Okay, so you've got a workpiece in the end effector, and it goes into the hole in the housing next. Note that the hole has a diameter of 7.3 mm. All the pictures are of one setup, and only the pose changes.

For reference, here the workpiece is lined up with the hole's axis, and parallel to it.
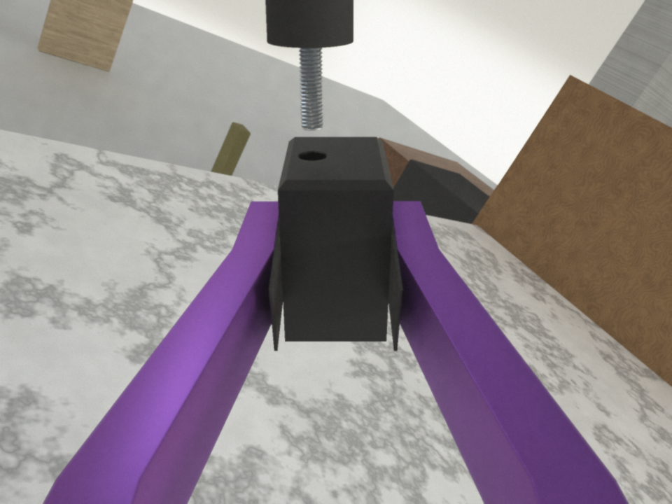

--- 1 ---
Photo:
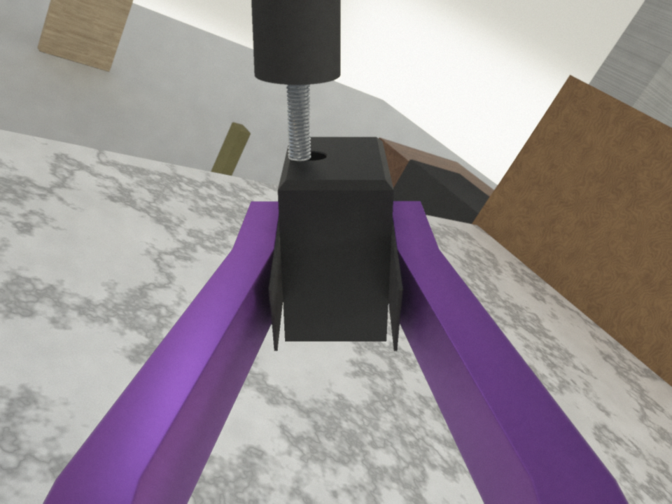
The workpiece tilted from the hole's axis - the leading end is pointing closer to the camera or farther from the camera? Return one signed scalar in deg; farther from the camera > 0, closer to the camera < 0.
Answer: 1
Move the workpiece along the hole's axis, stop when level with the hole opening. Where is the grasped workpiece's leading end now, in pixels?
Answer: (299, 158)

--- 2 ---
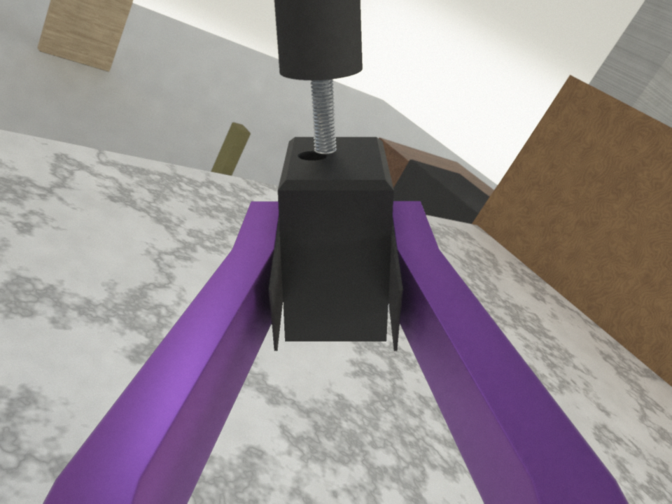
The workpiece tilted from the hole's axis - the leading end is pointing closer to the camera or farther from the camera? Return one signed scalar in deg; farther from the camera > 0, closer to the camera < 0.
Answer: 2
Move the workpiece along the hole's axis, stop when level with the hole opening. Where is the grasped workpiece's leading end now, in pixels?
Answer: (325, 151)

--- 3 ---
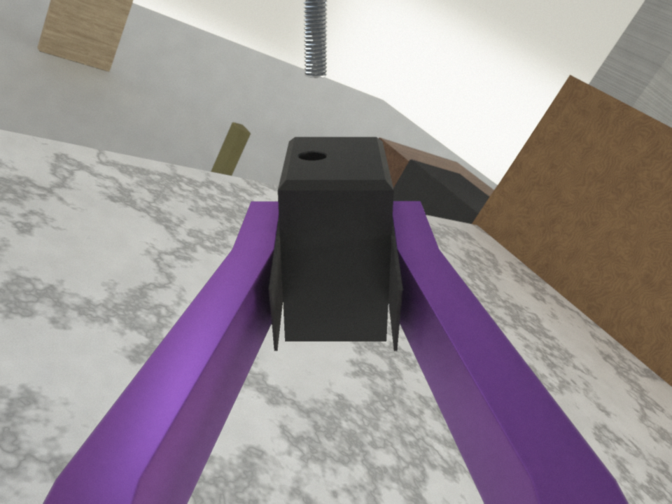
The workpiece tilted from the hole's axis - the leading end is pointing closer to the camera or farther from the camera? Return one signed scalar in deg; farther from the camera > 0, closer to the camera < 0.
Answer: 0
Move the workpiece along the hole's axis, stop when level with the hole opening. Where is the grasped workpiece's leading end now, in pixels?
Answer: (316, 150)

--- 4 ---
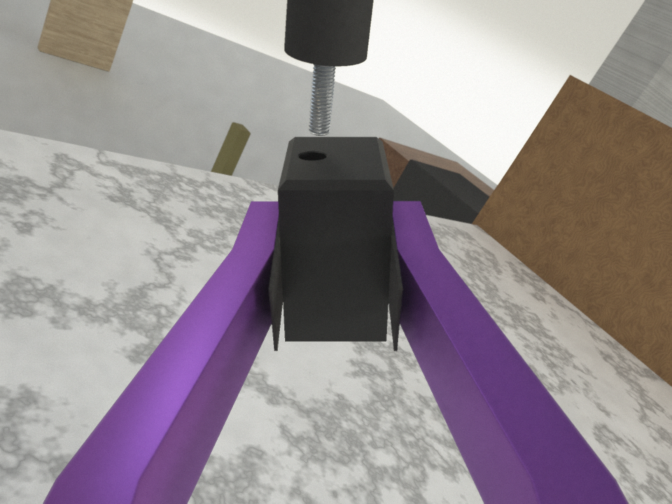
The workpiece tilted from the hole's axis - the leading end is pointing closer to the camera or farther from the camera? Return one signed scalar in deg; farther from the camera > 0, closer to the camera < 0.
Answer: 8
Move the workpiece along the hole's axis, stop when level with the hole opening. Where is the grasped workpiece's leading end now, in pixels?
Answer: (319, 147)

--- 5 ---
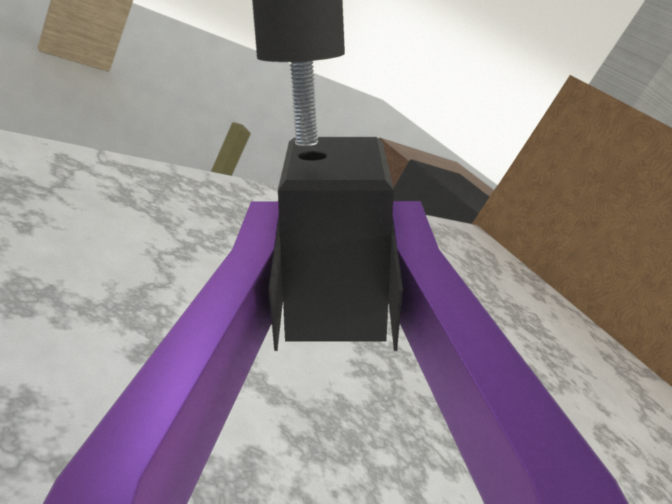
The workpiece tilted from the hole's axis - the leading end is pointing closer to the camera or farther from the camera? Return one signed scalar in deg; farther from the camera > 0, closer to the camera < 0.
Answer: -2
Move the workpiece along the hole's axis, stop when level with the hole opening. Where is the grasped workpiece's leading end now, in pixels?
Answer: (307, 161)

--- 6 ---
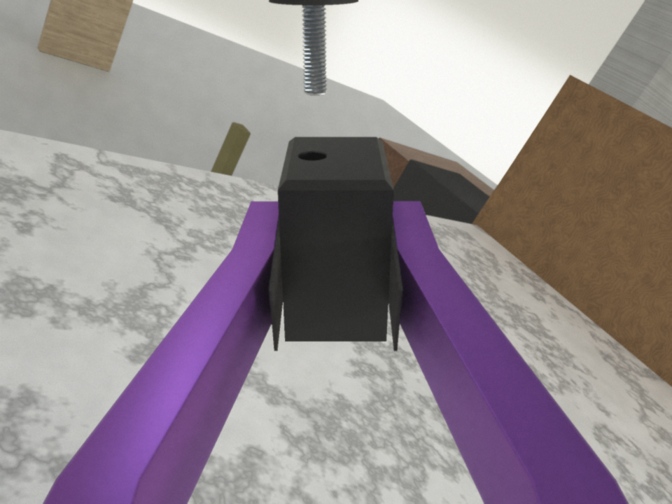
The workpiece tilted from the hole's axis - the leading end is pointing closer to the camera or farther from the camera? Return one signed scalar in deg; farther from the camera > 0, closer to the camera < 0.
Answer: 0
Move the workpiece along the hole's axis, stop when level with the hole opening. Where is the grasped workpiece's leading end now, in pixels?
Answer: (316, 156)

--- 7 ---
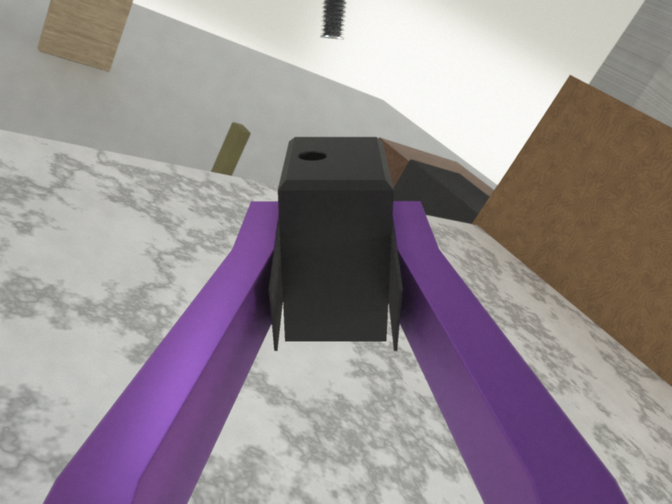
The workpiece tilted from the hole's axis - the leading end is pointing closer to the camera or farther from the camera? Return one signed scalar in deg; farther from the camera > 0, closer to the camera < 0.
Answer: -10
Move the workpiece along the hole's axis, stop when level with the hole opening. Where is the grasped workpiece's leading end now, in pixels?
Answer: (332, 161)
